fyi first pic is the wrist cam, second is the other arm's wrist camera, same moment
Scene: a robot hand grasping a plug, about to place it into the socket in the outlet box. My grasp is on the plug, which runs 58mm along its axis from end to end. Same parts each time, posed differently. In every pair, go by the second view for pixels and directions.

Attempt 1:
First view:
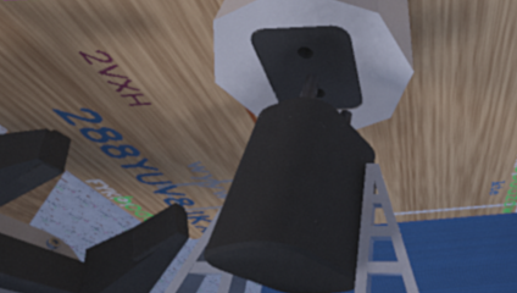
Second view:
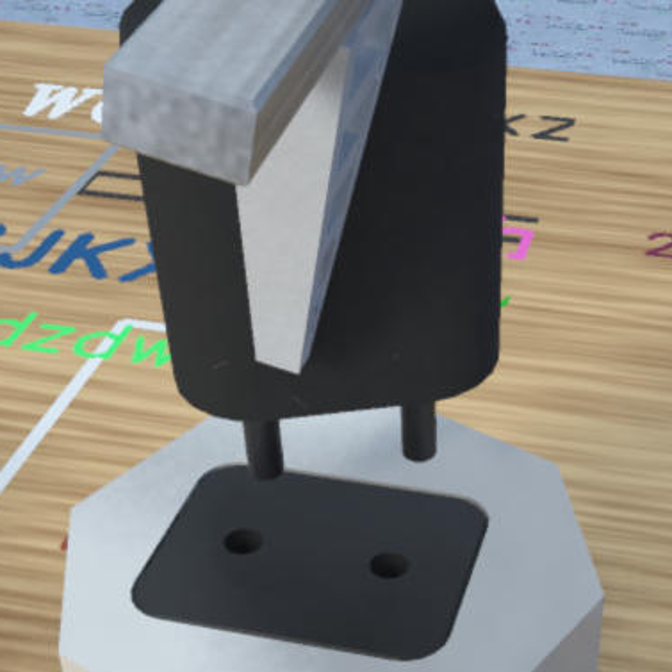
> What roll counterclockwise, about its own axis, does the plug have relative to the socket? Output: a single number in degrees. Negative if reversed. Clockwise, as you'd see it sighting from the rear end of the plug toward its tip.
23.6

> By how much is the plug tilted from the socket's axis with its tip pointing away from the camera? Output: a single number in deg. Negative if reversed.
4.5

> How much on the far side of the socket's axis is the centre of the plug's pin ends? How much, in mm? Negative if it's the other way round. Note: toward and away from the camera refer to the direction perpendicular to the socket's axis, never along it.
6

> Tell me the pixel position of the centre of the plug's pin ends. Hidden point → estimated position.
(343, 462)

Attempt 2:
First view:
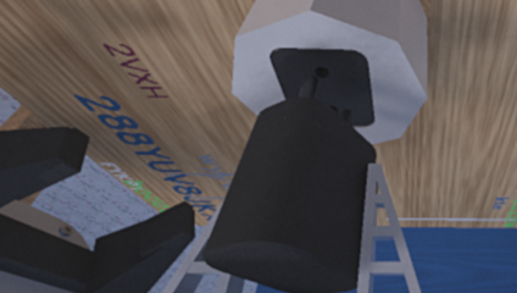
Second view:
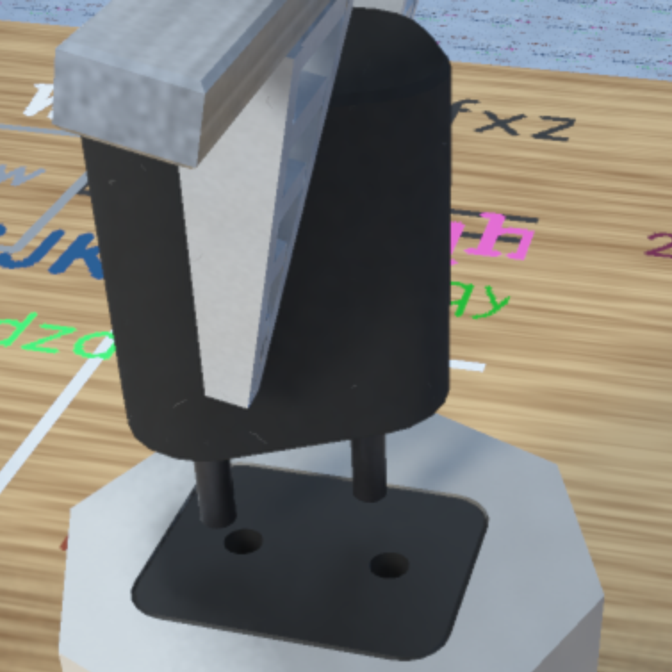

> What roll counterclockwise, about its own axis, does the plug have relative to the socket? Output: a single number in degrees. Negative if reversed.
29.5

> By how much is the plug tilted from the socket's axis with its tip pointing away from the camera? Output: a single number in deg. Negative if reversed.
0.0

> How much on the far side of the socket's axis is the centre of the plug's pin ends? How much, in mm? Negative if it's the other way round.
4

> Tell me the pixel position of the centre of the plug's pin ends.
(295, 507)

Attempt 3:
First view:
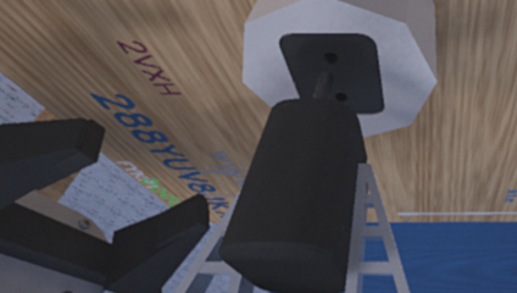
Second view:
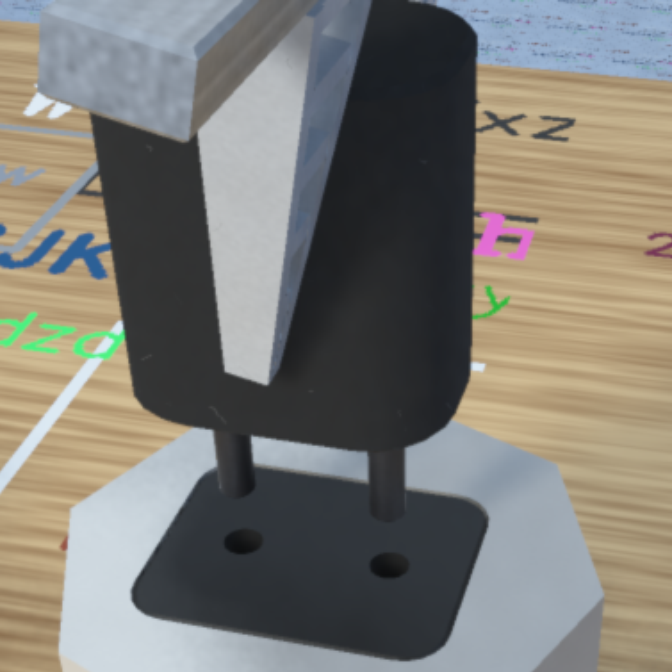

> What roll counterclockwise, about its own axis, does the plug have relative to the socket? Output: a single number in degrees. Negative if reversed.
0.0

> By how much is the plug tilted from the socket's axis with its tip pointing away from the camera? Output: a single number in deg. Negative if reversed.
0.0

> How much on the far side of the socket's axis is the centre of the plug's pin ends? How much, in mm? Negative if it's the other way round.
0

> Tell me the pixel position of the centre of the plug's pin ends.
(312, 501)

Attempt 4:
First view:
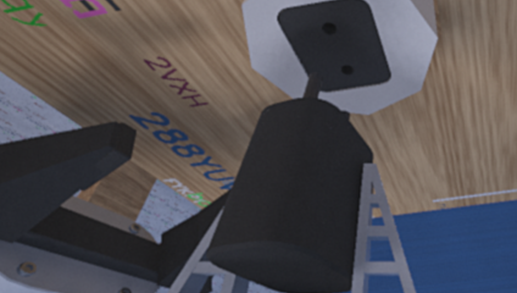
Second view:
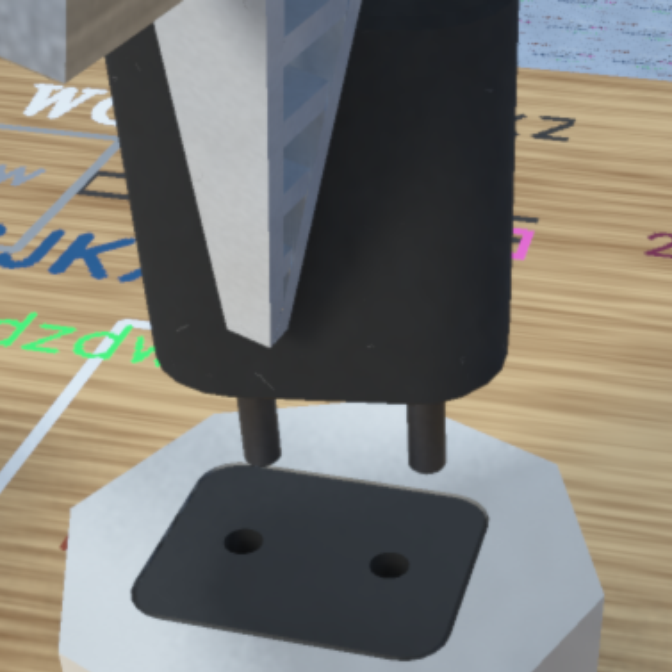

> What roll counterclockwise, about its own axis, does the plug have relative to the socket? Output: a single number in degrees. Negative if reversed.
9.1

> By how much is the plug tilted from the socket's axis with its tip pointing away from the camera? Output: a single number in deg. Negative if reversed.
2.8

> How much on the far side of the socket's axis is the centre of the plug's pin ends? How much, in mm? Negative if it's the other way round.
-4

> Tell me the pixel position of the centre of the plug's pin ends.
(344, 461)

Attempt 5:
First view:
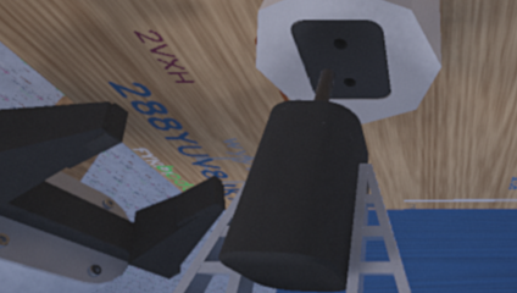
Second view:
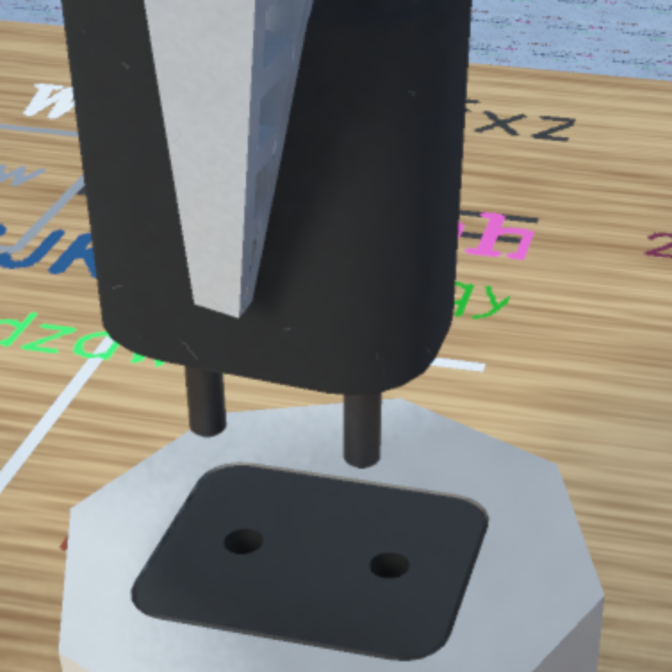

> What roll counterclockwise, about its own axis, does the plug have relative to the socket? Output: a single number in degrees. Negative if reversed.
-0.8

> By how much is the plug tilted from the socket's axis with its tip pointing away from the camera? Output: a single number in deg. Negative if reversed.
2.3

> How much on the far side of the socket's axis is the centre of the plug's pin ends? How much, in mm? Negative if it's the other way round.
1

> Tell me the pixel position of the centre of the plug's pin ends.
(284, 444)

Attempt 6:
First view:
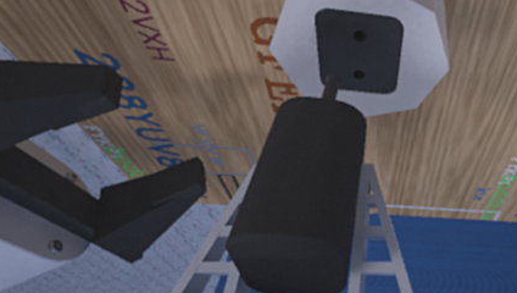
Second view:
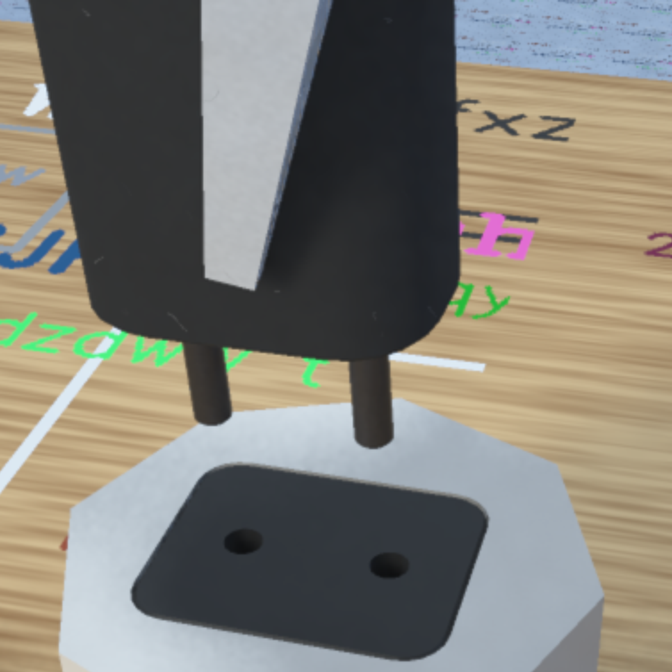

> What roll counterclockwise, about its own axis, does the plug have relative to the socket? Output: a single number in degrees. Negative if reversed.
-1.5

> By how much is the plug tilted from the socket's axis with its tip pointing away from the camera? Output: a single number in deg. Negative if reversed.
-0.4

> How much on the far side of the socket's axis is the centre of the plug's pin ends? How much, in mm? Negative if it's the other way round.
-6

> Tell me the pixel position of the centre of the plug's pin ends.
(293, 428)
